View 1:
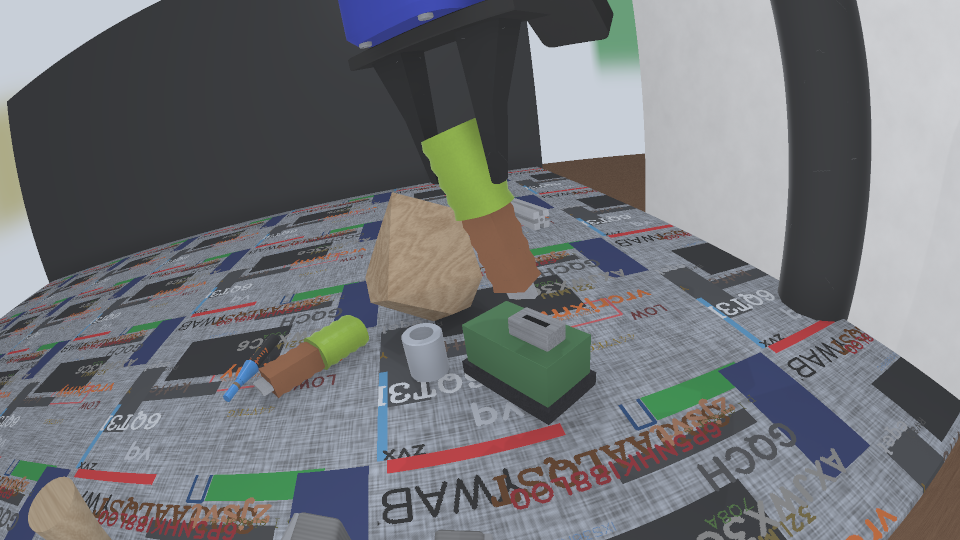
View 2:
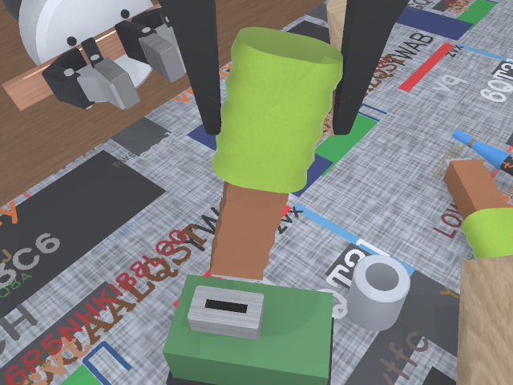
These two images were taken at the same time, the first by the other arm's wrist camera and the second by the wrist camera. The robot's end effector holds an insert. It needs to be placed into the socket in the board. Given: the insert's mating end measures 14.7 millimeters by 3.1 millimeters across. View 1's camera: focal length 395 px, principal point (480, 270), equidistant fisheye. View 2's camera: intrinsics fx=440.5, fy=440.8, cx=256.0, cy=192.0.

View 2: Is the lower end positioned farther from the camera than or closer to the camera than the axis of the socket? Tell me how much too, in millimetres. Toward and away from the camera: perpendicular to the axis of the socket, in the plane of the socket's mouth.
3 mm farther
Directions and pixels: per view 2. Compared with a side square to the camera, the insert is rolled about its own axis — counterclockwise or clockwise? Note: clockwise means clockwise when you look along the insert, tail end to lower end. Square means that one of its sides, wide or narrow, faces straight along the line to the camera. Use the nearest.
Counterclockwise
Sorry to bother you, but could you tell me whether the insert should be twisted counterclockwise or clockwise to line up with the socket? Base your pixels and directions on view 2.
Clockwise
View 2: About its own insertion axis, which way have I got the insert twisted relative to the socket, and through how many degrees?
Counterclockwise, through 10 degrees.
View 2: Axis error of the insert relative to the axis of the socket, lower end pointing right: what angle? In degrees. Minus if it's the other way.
-15
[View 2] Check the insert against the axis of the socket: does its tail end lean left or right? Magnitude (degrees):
15 deg right
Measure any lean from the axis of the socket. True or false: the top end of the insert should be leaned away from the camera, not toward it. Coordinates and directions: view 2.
False
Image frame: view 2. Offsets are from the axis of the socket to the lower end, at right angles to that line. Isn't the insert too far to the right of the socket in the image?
Yes
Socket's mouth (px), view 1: (536, 320)
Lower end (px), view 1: (523, 297)
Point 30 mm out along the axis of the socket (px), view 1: (531, 261)
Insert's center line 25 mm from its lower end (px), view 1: (502, 248)
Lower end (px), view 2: (232, 275)
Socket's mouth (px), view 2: (226, 306)
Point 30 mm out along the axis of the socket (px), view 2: (217, 257)
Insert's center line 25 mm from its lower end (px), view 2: (246, 220)
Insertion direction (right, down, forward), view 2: [0.03, 0.69, 0.73]
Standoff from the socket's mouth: 14 mm
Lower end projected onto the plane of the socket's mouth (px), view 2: (235, 296)
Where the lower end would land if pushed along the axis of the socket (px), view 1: (525, 323)
